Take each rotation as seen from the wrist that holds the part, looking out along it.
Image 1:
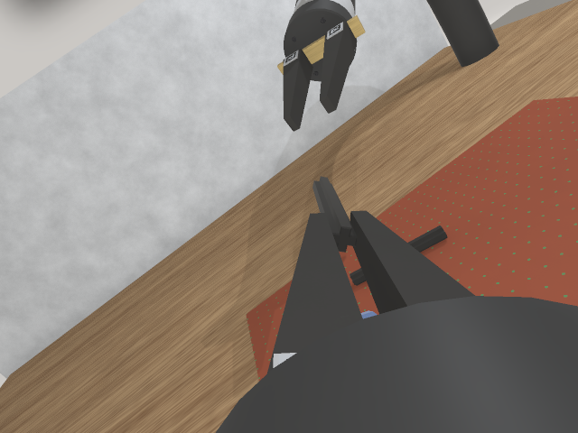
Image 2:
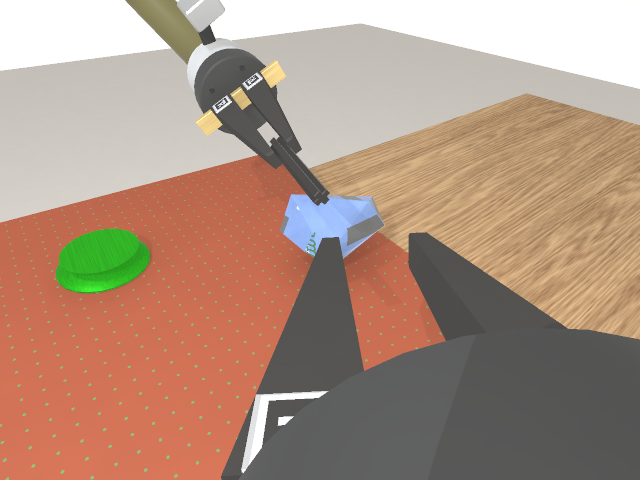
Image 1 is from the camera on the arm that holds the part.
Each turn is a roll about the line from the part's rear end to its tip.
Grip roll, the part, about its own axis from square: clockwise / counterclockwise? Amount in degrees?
clockwise, 14 degrees
